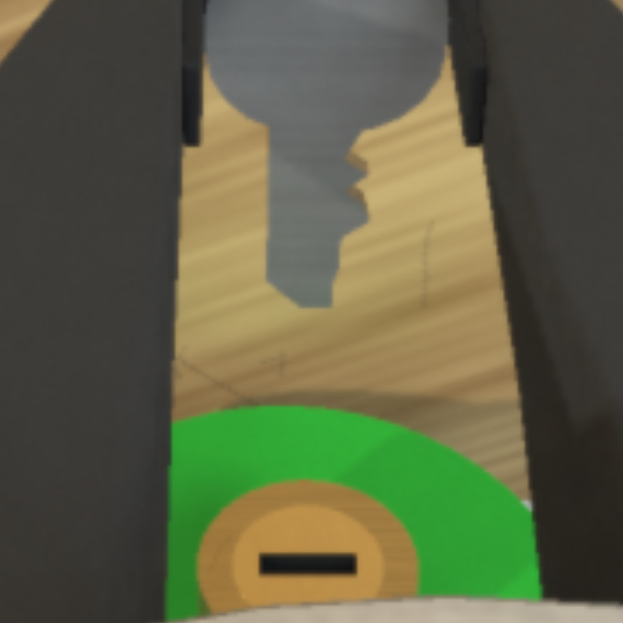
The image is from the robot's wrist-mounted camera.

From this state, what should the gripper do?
It's lined up and straight, so push it straight in.

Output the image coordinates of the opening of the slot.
(307, 564)

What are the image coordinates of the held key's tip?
(316, 301)

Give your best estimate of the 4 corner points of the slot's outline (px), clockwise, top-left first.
(259, 553), (356, 554), (357, 575), (259, 575)

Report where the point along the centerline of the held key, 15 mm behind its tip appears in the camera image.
(320, 163)

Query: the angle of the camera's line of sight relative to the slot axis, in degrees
40

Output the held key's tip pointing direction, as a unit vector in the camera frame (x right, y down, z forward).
[-0.01, 0.84, 0.54]

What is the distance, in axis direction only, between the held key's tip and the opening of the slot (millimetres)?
34.0

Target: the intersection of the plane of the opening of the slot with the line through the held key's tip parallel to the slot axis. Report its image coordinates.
(308, 565)
